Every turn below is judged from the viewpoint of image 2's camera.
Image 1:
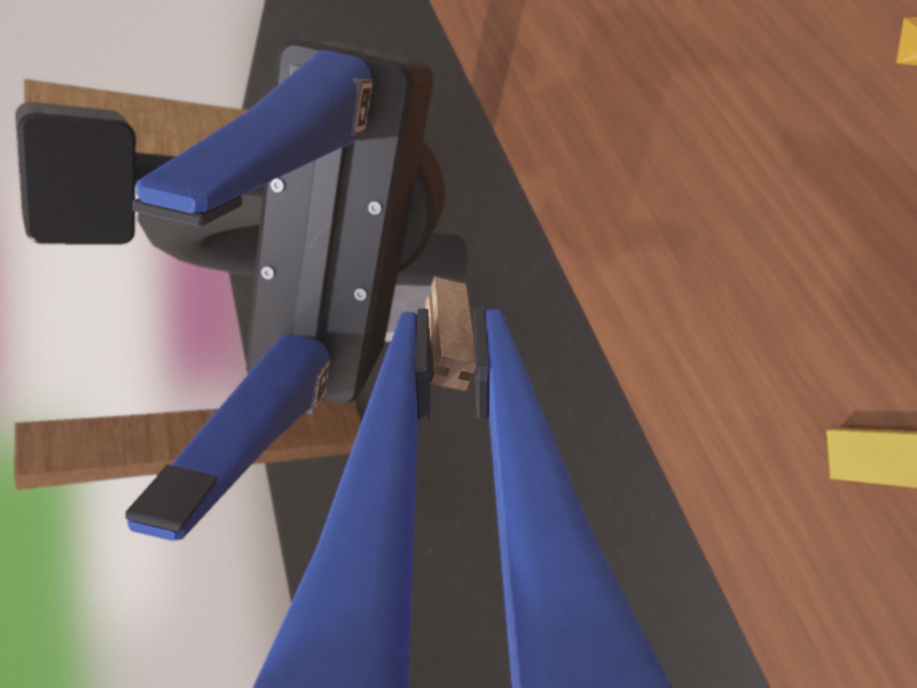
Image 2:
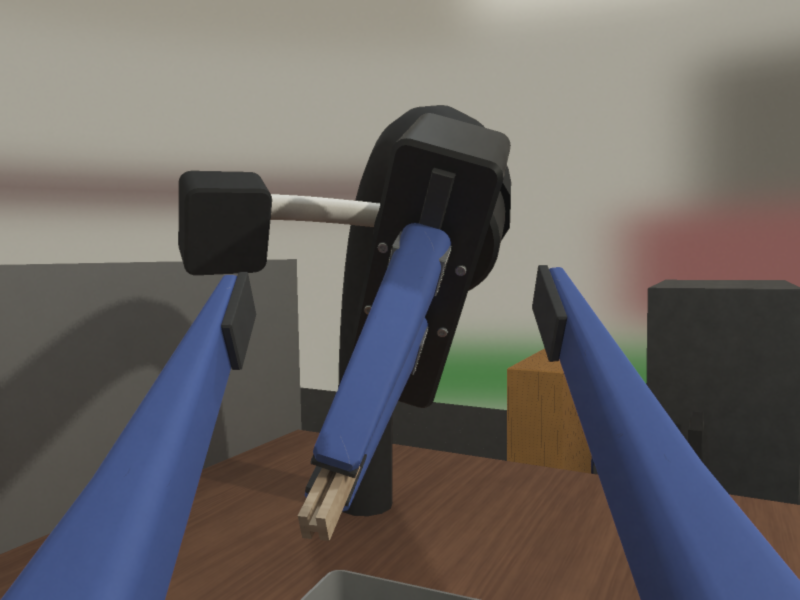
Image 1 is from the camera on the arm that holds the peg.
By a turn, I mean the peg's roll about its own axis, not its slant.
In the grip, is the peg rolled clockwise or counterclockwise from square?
counterclockwise
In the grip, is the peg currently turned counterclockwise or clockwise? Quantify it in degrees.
counterclockwise, 19°
